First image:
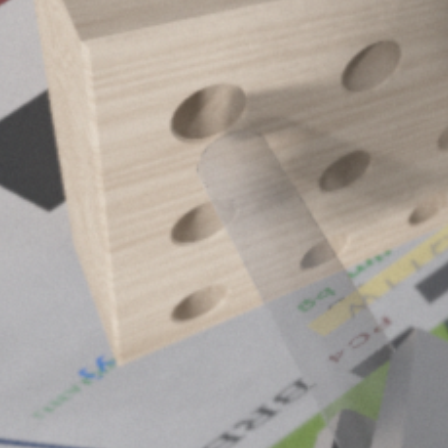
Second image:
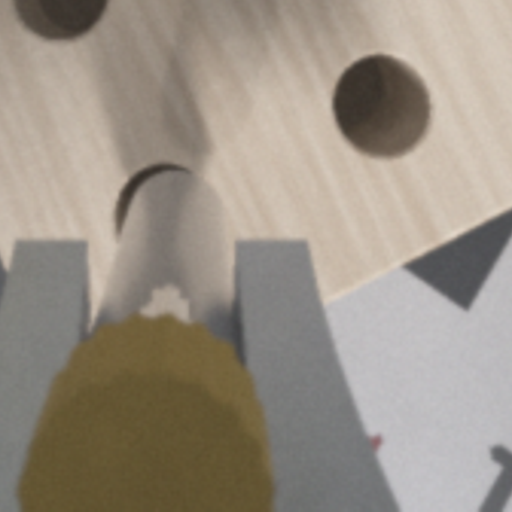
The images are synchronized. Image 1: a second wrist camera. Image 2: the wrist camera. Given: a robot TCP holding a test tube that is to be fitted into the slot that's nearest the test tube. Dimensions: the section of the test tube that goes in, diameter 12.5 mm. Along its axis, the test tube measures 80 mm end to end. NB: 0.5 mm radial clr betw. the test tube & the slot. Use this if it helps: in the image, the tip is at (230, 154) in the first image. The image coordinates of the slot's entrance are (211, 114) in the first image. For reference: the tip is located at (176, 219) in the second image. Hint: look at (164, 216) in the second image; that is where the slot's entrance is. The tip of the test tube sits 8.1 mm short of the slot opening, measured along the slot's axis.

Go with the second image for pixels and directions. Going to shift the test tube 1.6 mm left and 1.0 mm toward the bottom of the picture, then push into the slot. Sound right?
No. Swing the test tube's back end 2.1 deg right, pivoting on its tip. Then make that move, and push it straight in.
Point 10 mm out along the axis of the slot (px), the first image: (234, 156)
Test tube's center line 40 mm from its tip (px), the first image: (344, 356)
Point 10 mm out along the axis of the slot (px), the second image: (164, 231)
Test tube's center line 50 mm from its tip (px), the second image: (163, 346)
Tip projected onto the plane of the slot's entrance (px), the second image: (176, 208)
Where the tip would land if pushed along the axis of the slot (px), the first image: (212, 120)
